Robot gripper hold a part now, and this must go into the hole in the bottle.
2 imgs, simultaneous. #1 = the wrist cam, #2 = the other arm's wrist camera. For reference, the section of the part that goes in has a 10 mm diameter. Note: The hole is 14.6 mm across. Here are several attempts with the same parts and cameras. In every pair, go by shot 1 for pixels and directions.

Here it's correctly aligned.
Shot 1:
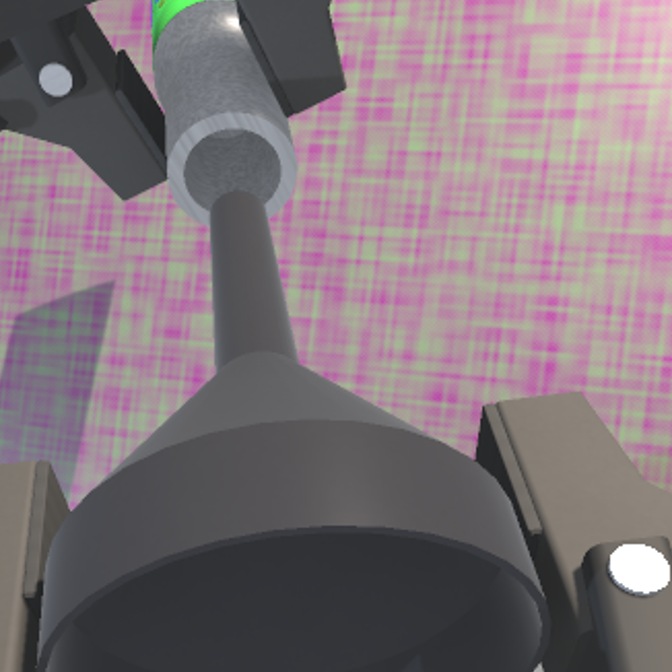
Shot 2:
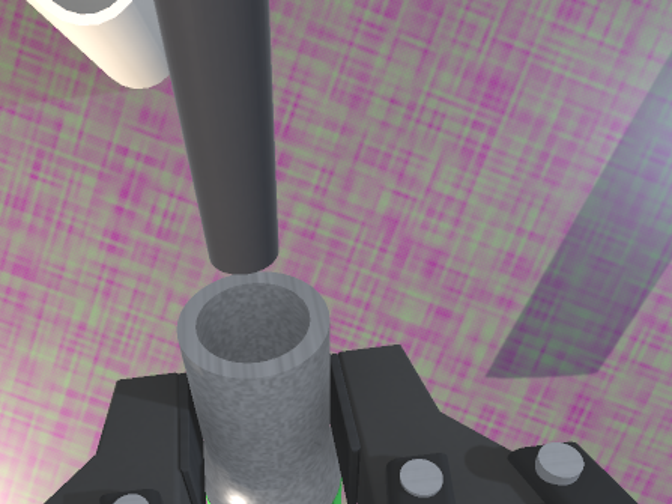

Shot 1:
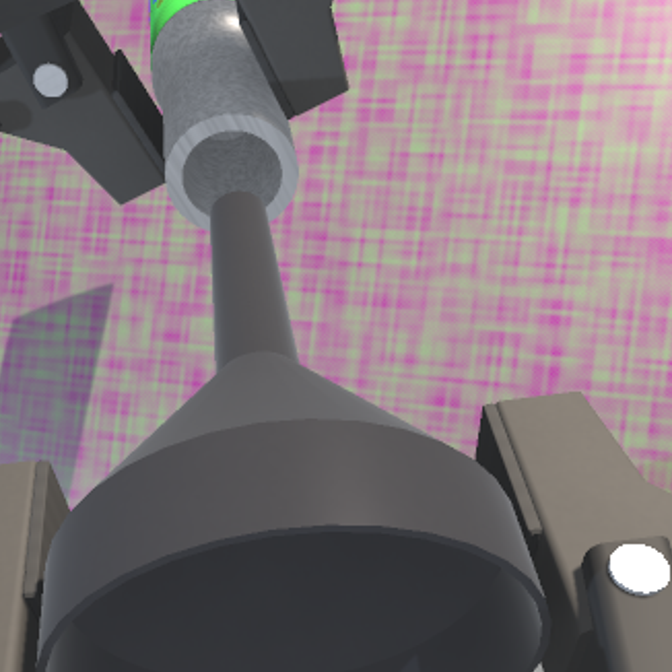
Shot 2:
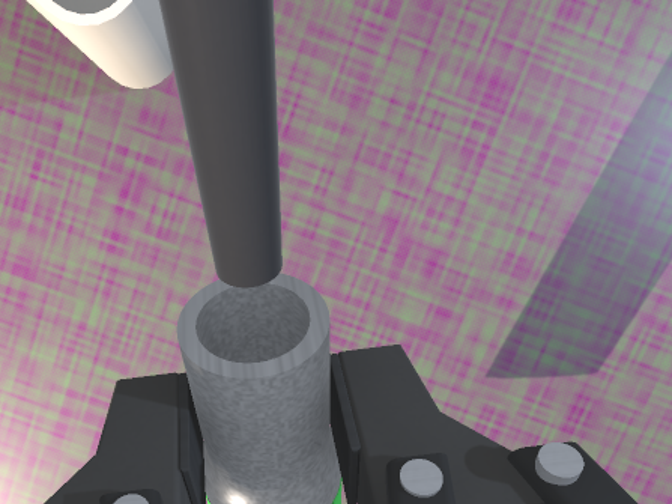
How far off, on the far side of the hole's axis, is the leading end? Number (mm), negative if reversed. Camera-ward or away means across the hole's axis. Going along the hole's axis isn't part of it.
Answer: 1.5
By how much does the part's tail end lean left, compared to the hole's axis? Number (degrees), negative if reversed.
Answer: 0
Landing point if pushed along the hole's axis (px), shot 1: (234, 186)

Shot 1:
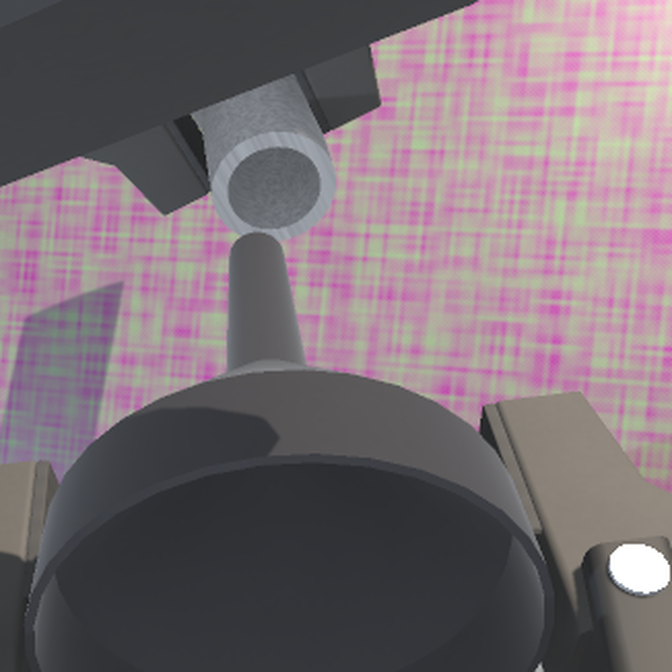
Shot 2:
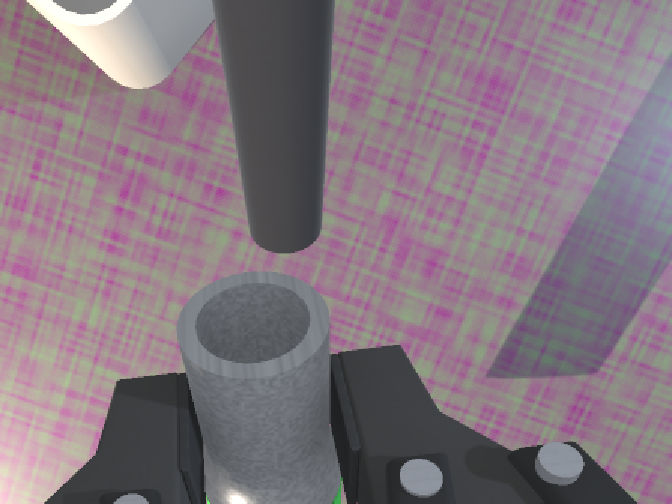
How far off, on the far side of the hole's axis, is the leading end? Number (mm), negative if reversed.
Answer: 1.5
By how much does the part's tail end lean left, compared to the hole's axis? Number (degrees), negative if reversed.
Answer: 3
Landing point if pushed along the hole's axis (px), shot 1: (246, 204)
